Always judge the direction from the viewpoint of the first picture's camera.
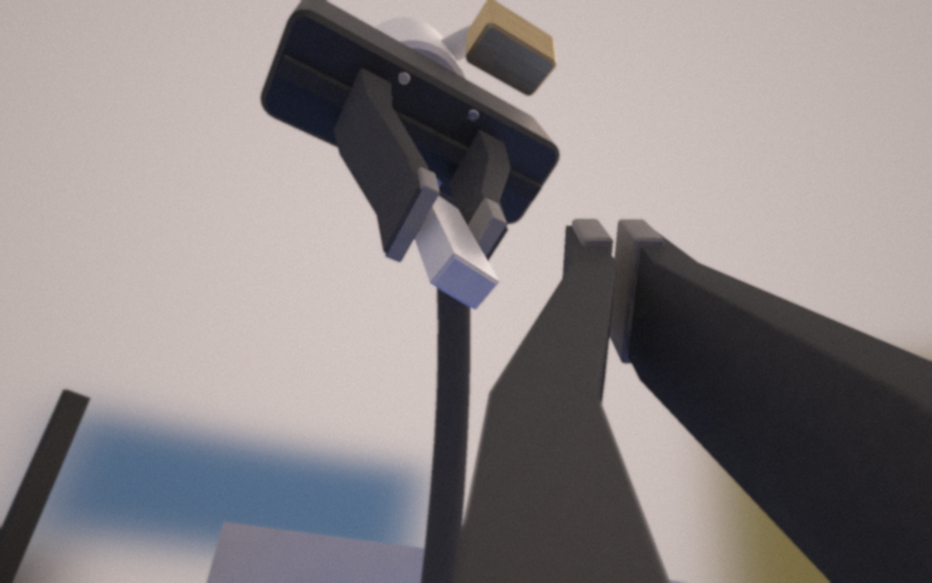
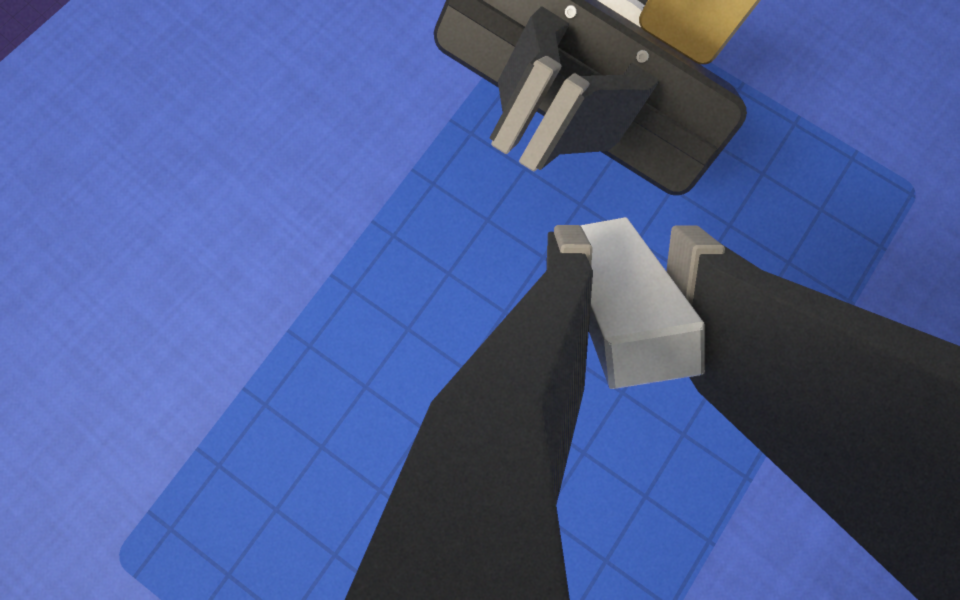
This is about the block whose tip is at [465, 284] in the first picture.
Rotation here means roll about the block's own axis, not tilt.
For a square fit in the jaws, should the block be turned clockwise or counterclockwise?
counterclockwise
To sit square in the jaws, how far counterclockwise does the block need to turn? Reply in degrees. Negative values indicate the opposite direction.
10
